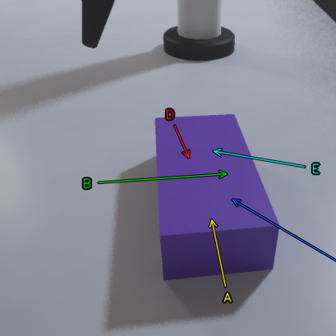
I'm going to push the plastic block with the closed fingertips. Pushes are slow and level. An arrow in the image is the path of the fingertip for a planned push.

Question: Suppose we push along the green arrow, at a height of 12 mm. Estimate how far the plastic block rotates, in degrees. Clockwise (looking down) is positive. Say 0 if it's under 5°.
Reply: 35
